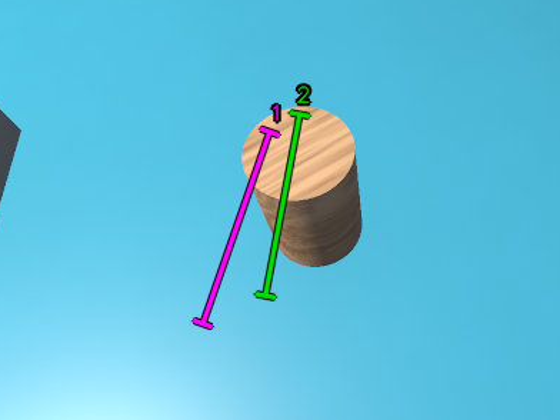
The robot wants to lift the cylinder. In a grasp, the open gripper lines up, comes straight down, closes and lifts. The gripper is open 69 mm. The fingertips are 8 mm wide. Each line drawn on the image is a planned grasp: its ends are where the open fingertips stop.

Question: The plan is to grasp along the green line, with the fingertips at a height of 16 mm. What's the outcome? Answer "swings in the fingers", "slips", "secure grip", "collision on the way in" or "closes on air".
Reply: secure grip
